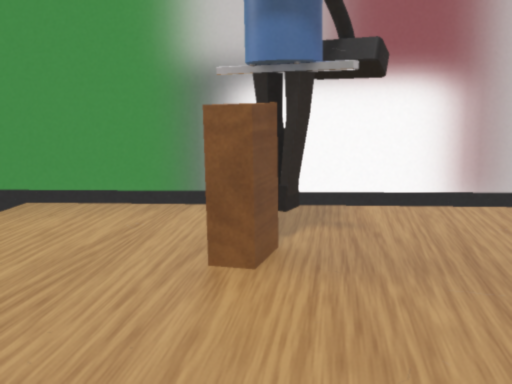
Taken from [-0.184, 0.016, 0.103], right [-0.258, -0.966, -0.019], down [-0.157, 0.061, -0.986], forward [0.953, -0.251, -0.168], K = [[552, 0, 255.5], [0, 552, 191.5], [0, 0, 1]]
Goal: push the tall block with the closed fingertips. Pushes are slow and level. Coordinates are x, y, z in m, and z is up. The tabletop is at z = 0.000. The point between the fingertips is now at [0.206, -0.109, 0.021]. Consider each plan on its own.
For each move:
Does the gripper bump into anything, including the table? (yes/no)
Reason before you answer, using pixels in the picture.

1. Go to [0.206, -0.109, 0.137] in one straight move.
Path of the gripper's tip: [285, 208] to [283, 49]
Height above the table: 0.021 m to 0.137 m
Nothing is in the way.
Answer: no

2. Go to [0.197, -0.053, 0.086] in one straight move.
Path of the gripper's tip: [285, 208] to [211, 124]
Height above the table: 0.021 m to 0.086 m
After 0.051 m, a finger hits the tall block at [247, 103].
Answer: yes

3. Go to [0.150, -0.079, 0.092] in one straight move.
Path of the gripper's tip: [285, 208] to [265, 116]
Height above the table: 0.021 m to 0.092 m
After 0.034 m, a finger hits the tall block at [277, 153].
Answer: yes
